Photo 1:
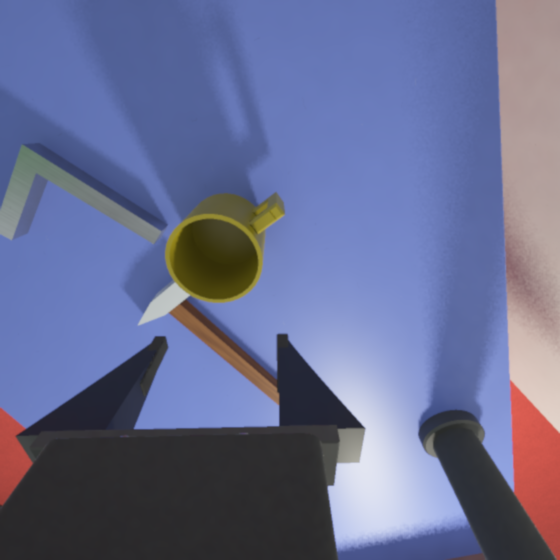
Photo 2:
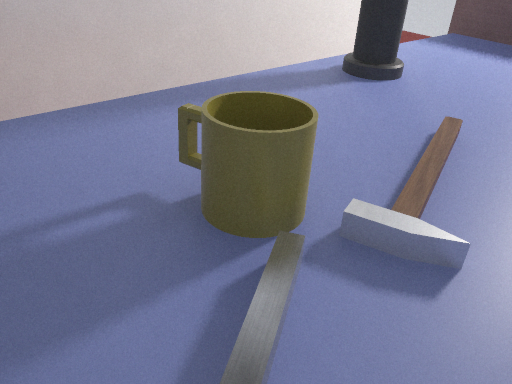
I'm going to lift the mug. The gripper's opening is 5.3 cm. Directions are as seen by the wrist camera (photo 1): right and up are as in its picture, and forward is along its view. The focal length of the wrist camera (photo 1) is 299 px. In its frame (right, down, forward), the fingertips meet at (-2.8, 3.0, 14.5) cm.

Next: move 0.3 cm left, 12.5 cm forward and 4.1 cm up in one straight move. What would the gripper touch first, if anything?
Nothing

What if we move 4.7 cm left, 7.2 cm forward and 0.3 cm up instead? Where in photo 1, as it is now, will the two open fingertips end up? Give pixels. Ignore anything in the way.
(140, 317) and (213, 315)

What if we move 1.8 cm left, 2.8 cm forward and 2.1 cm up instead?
(154, 295) and (245, 293)
